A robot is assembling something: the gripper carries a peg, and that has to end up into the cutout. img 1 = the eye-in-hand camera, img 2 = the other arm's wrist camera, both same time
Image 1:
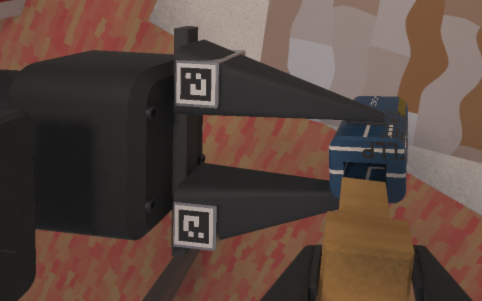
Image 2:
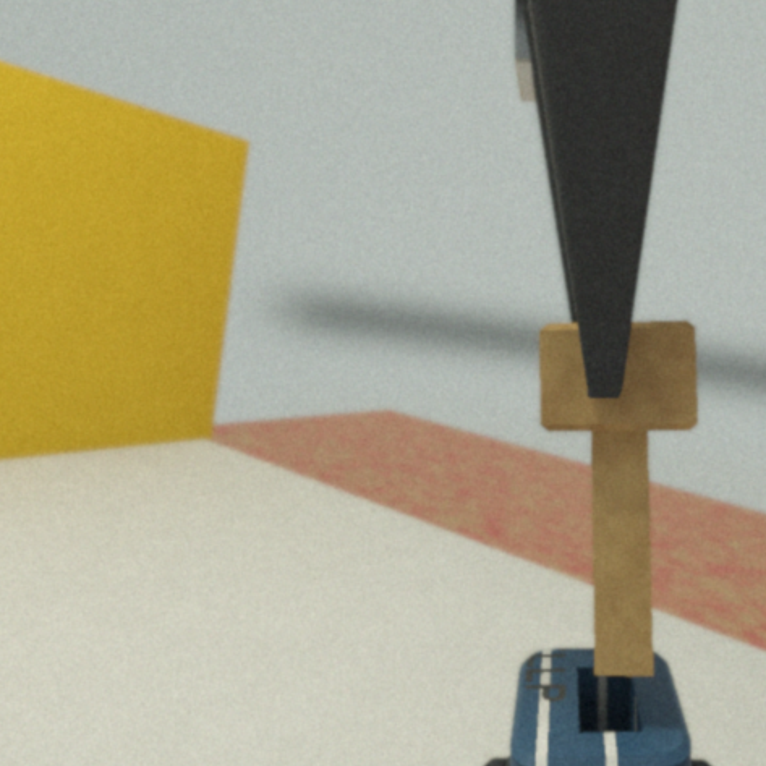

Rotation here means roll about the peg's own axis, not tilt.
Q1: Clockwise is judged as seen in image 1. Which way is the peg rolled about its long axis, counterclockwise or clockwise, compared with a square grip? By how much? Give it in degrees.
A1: Clockwise, 7 degrees
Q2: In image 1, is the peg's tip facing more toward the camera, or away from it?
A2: Away
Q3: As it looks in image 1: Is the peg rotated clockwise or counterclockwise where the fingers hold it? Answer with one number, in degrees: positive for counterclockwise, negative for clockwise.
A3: -7
